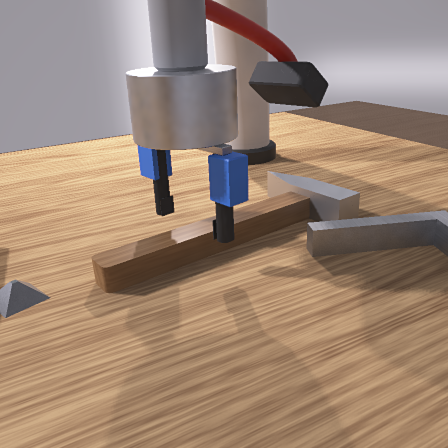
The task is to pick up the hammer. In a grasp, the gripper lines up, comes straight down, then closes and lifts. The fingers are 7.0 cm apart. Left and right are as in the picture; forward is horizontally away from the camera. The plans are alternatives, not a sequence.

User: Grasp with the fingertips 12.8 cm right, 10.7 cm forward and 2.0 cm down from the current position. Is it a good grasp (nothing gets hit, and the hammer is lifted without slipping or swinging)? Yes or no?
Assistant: No

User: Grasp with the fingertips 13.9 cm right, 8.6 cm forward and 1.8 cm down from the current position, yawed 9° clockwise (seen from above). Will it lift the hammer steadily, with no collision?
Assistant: No.
